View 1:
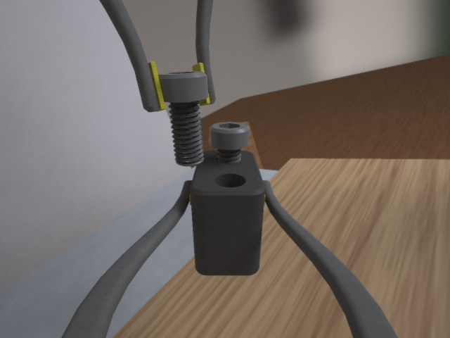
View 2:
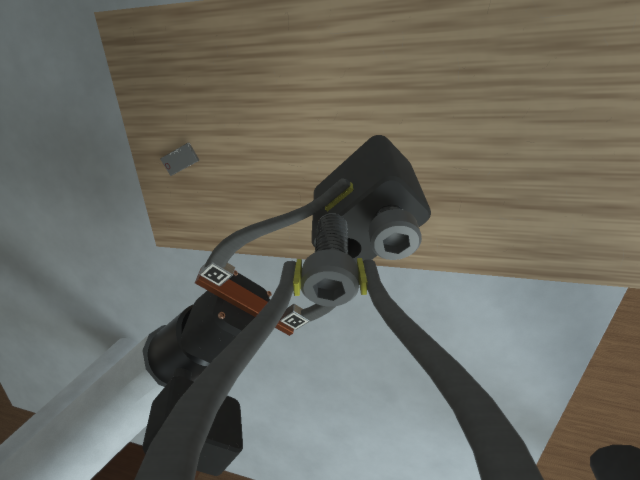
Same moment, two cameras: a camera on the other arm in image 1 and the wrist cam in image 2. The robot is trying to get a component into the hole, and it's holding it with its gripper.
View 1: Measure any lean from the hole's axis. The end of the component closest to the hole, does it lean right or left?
It leans right.

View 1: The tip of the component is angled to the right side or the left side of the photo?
It is angled to the right side.

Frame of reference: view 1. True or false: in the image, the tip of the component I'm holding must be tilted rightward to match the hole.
False

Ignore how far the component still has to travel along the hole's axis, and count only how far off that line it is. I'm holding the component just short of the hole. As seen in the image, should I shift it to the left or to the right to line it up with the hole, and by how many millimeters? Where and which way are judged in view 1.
To the right, 22 mm

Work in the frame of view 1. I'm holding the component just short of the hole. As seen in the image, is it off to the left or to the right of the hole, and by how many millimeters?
To the left, 22 mm

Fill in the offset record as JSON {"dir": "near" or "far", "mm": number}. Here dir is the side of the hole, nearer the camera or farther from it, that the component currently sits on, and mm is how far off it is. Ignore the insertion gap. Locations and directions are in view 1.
{"dir": "far", "mm": 11}

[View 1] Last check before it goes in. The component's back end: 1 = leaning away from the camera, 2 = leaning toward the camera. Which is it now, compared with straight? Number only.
2

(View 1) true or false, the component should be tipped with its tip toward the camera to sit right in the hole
true

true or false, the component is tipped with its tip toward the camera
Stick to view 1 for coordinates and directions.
false
